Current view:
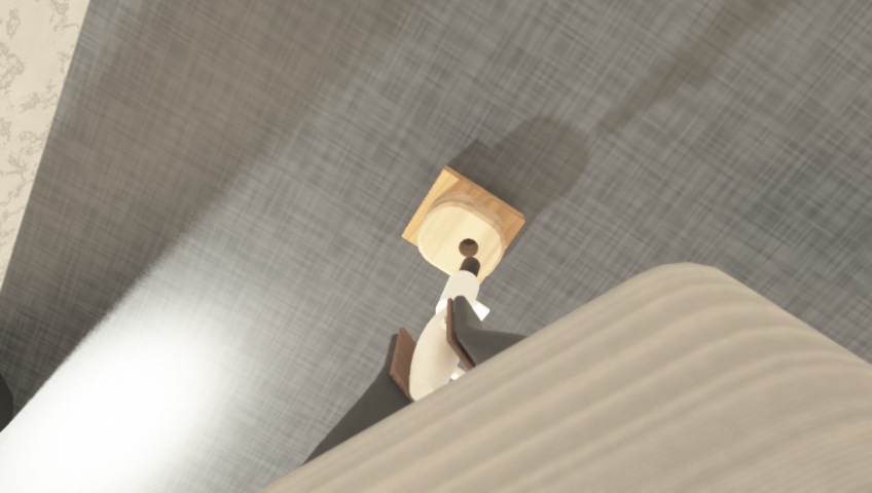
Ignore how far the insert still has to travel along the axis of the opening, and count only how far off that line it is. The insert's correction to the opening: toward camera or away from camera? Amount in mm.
Toward camera, 2 mm.

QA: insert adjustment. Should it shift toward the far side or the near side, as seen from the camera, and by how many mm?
Near side, 2 mm

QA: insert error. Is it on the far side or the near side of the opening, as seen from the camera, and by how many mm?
Far side, 2 mm

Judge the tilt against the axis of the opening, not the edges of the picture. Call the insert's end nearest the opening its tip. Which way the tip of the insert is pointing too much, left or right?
It points too much to the right.

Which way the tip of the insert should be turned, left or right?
It should be turned to the left.

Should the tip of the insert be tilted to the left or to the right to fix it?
The tip should be tilted to the left.

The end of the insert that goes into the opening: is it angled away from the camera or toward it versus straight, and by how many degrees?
Toward the camera, 6°

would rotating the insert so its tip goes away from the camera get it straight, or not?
yes

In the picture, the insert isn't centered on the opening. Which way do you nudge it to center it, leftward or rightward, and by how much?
Leftward, 1 mm

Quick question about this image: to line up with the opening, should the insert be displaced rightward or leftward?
It should be displaced leftward.
